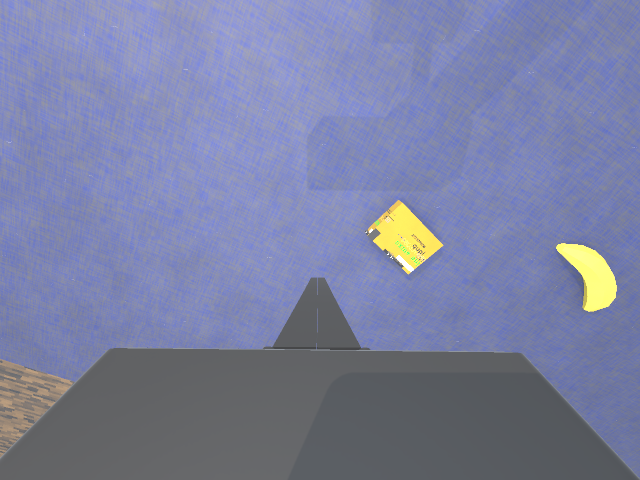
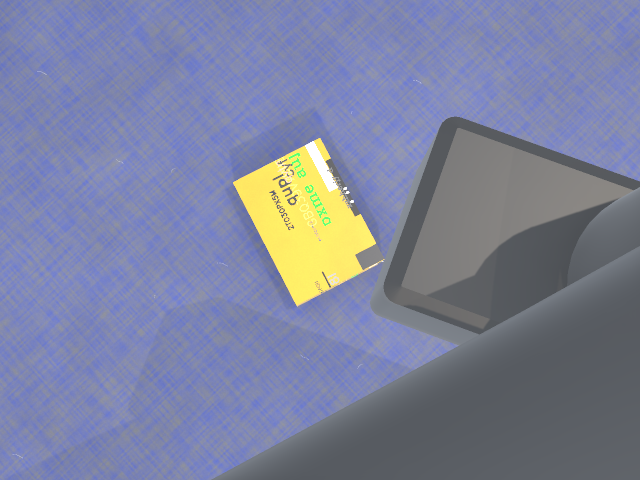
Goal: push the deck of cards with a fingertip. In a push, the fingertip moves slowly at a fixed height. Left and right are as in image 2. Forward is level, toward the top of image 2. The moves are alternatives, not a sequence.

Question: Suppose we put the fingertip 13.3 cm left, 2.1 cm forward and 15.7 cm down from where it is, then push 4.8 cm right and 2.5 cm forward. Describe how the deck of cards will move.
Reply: It slides, and turns counterclockwise by about 35° (seen from above).

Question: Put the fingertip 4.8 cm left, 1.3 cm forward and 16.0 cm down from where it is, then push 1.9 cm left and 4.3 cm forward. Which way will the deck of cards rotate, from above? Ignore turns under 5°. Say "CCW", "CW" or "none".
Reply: CCW

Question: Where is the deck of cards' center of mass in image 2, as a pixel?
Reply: (308, 222)

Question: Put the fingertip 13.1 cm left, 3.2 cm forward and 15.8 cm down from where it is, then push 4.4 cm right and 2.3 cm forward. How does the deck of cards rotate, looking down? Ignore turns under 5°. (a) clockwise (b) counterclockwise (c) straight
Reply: b

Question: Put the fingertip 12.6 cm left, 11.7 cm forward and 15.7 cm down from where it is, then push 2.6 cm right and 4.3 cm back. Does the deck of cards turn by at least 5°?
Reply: No.

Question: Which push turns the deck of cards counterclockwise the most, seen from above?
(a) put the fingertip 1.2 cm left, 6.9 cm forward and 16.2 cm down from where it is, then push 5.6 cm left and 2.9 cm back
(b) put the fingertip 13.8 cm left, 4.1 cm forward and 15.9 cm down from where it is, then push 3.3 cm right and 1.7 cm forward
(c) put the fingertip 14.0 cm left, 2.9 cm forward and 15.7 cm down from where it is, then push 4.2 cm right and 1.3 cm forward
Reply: (c)
